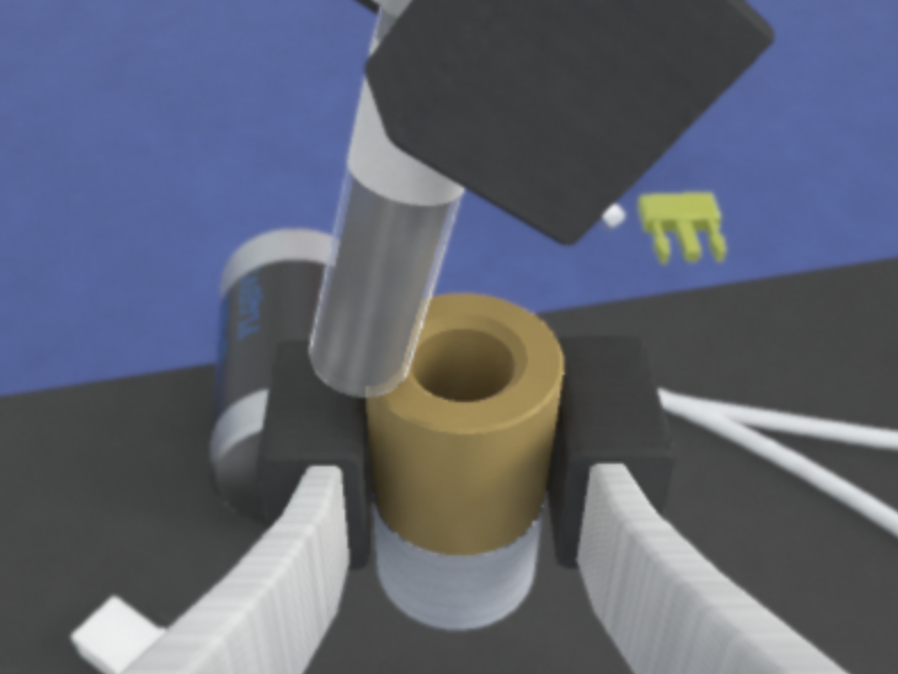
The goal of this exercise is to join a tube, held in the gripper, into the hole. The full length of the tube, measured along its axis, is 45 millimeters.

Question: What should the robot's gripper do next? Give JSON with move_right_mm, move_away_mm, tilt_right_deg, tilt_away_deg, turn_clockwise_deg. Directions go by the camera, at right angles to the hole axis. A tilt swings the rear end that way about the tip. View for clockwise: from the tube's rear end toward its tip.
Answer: {"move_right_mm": 10.6, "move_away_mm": 2.4, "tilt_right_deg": -14, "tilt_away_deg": -4, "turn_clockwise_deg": 0}

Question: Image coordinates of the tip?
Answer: (357, 365)

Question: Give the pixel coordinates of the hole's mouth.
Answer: (463, 356)

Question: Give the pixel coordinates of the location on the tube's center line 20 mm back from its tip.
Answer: (401, 192)

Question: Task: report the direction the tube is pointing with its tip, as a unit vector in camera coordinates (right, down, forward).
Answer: [-0.21, 0.70, 0.68]

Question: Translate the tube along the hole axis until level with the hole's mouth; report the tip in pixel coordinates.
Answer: (358, 374)
